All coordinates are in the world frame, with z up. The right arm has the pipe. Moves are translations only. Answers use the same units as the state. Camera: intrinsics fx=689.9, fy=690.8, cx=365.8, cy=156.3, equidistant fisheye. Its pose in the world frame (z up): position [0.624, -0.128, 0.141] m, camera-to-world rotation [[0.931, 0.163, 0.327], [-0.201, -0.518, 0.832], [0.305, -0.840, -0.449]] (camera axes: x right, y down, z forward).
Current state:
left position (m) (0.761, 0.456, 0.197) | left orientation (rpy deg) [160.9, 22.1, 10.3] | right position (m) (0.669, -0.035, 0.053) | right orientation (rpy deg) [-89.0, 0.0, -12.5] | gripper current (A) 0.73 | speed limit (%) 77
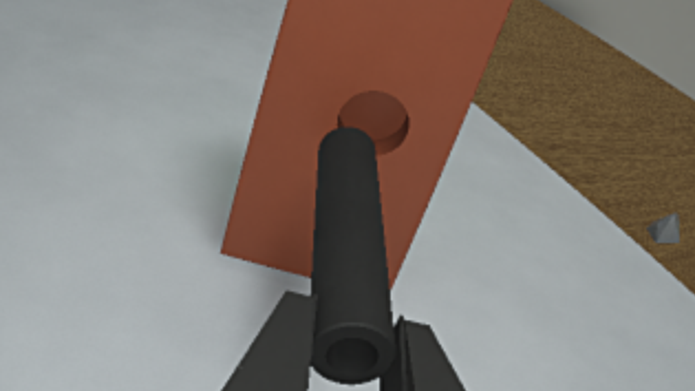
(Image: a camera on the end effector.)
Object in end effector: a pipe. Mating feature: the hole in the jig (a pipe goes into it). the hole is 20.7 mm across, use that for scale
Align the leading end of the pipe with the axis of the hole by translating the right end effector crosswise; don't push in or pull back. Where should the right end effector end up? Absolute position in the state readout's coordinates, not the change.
(0.674, -0.036, 0.061)
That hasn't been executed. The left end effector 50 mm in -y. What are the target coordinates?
(0.761, 0.406, 0.197)
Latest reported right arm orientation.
[-89.0, 0.0, -12.5]
